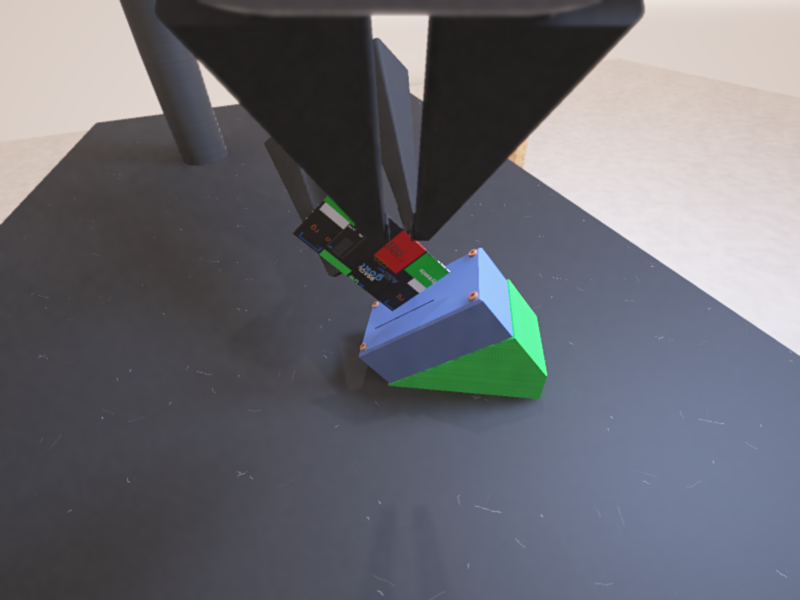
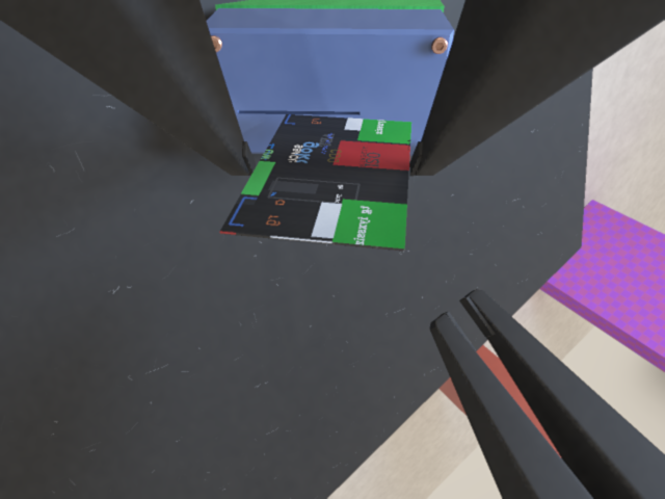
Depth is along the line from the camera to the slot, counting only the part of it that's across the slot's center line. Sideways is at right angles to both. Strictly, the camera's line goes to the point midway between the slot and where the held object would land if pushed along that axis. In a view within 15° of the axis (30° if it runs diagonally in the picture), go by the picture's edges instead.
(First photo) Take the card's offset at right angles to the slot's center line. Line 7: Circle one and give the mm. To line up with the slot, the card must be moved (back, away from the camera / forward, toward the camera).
Back, away from the camera, 10.9 mm
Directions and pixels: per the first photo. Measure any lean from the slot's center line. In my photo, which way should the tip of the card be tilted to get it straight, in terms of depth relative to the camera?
Away from the camera
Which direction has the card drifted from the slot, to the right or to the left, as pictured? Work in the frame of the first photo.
It has drifted to the right.
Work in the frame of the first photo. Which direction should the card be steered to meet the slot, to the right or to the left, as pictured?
It should be steered to the left.
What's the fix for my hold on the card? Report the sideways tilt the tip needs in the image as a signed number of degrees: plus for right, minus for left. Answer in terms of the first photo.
-6°
